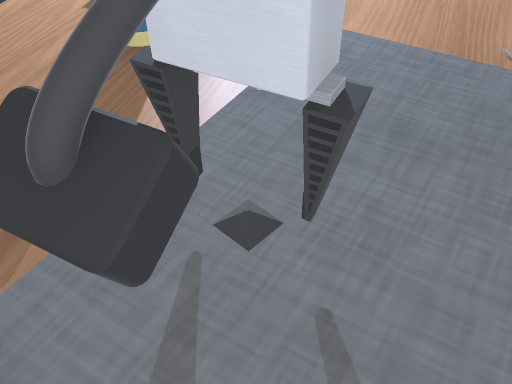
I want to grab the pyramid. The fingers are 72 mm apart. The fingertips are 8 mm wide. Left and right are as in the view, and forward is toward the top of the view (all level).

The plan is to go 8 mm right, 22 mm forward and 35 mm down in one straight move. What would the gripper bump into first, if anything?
The table
